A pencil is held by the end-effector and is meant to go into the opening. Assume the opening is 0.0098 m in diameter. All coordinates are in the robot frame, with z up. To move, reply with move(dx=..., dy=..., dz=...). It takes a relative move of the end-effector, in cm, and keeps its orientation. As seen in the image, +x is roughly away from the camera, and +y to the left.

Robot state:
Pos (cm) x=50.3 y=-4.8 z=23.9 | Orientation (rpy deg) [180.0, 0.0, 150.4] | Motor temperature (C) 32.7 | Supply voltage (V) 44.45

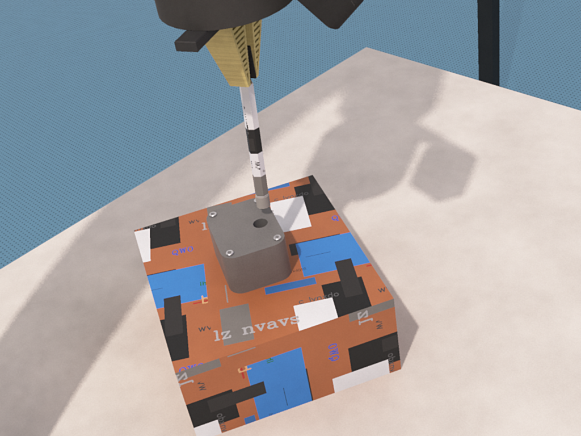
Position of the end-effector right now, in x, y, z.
x=50.3 y=-4.8 z=23.9
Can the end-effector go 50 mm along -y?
move(dx=0.0, dy=-5.0, dz=0.0)
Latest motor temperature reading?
32.7 C
